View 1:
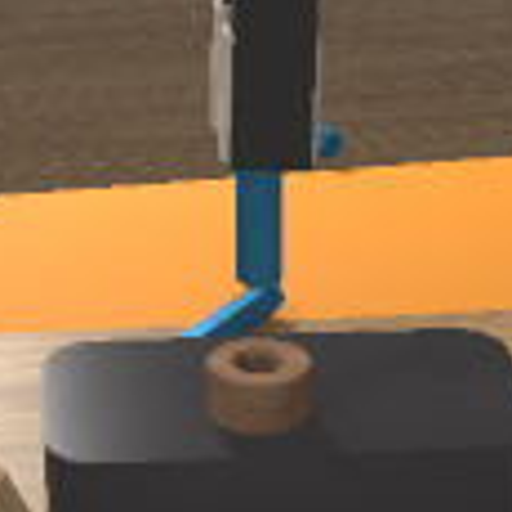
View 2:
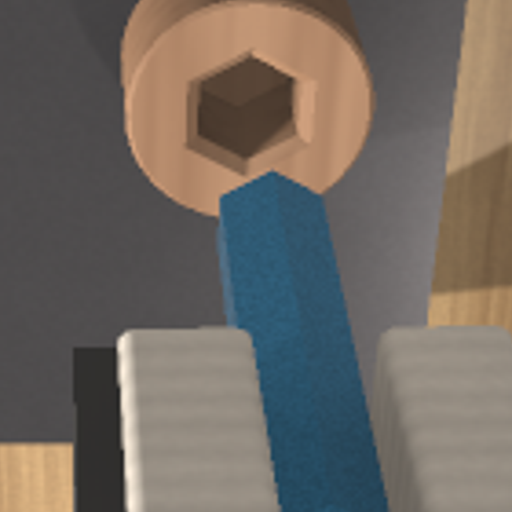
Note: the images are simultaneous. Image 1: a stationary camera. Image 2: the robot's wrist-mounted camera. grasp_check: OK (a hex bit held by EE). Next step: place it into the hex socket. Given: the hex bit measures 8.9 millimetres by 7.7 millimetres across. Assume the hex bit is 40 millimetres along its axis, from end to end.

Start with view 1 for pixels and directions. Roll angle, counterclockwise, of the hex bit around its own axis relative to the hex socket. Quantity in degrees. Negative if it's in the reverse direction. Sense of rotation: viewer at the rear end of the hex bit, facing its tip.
0

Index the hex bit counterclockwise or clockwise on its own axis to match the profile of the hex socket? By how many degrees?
0°

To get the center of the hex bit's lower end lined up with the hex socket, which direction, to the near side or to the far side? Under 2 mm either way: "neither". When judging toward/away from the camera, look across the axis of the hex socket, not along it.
neither
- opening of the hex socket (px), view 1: (259, 360)
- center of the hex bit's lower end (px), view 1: (259, 282)
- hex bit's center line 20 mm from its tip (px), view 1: (259, 183)
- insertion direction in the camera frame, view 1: [-0.01, 0.88, 0.47]
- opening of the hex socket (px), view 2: (250, 114)
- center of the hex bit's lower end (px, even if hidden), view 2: (268, 217)
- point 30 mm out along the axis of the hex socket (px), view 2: (286, 314)
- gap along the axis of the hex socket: 16.6 mm
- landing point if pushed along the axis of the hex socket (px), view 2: (250, 114)
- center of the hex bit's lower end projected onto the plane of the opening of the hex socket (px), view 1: (259, 360)

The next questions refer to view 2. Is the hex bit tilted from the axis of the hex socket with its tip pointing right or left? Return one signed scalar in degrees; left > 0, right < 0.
0
